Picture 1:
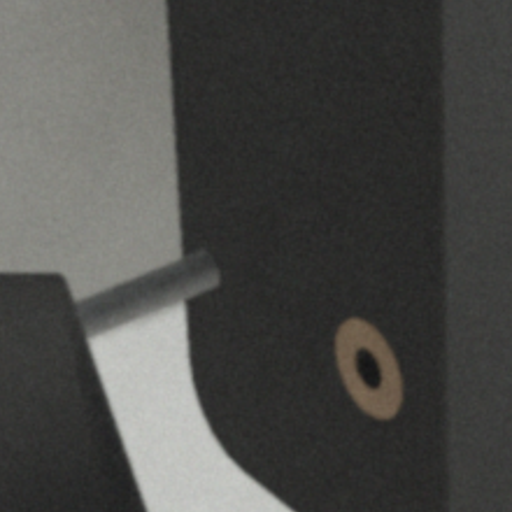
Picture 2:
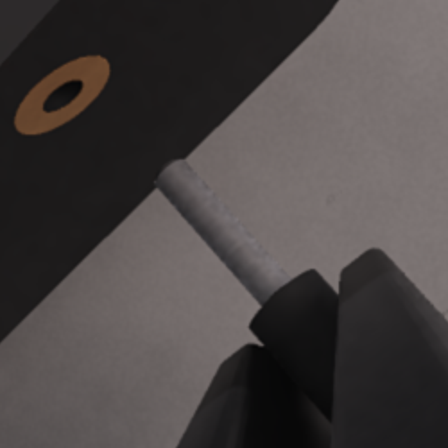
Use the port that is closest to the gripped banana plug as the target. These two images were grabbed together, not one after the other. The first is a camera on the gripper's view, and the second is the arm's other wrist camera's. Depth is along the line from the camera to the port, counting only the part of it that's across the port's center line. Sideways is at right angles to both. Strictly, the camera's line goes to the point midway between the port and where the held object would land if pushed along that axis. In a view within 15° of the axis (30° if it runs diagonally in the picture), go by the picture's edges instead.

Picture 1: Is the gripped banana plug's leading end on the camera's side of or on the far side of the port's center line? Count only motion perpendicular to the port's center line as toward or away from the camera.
Far side
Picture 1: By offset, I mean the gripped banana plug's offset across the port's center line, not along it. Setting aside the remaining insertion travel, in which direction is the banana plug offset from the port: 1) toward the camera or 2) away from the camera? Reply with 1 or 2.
2
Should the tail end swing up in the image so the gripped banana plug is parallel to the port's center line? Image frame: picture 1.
Yes
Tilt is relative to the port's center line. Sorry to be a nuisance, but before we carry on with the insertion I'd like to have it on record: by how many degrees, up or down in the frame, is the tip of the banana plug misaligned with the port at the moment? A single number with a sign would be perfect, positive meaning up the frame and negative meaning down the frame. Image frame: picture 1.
+3°
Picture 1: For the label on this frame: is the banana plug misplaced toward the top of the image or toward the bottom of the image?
Top
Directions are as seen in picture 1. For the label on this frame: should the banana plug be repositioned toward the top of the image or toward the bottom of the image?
Bottom
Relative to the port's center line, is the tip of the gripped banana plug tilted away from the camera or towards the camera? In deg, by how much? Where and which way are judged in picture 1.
Towards, 2 deg
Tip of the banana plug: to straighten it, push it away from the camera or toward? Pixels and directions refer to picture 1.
Away
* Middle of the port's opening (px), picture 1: [368, 368]
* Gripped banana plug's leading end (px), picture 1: [212, 266]
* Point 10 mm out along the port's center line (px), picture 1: [284, 401]
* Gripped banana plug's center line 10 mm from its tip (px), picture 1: [132, 299]
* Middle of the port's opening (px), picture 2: [62, 95]
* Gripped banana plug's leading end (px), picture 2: [166, 169]
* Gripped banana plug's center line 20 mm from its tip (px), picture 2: [296, 315]
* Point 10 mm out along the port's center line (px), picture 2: [128, 181]
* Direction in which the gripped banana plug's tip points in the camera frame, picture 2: [-0.62, -0.69, 0.37]
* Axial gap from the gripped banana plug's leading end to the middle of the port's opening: 4 mm
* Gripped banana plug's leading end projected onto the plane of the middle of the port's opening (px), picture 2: [144, 140]
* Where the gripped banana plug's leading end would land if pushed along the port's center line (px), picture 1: [244, 255]
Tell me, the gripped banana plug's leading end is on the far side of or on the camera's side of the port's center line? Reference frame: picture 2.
Far side
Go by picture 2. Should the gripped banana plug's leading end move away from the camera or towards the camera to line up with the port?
Towards
